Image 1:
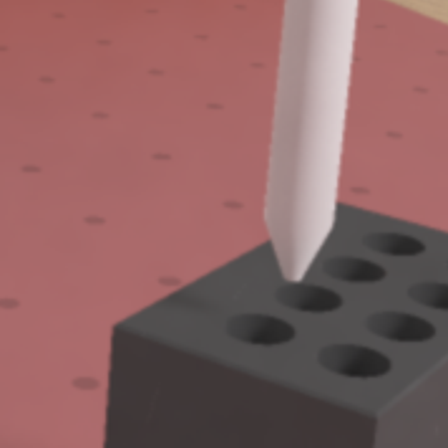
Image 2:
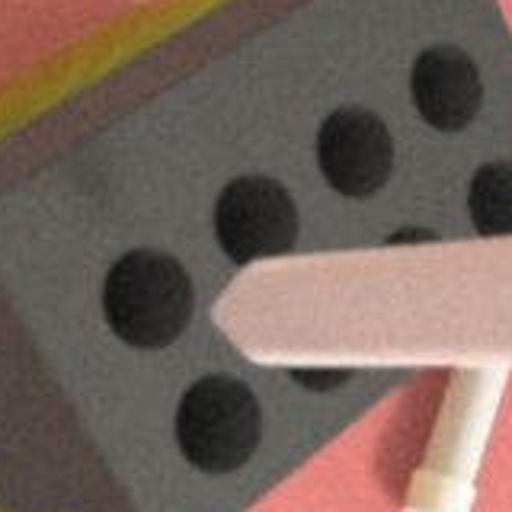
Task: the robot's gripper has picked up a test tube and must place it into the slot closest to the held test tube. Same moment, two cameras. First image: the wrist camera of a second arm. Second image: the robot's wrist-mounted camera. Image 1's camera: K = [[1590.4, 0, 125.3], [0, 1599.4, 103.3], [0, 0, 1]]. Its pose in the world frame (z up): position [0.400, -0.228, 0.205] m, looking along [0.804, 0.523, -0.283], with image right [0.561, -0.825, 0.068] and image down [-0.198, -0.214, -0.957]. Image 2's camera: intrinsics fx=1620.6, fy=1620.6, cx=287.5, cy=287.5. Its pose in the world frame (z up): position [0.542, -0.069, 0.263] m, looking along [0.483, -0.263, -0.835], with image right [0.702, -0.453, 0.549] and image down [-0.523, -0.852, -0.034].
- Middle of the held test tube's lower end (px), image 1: (292, 277)
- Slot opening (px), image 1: (258, 329)
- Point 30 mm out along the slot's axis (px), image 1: (275, 161)
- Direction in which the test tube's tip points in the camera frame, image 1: [-0.07, 0.96, 0.28]
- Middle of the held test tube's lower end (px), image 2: (221, 313)
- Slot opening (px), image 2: (148, 297)
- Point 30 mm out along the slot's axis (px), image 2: (287, 289)
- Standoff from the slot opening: 10 mm
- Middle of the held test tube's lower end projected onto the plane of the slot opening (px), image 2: (179, 315)
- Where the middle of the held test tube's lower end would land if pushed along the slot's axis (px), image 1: (286, 331)
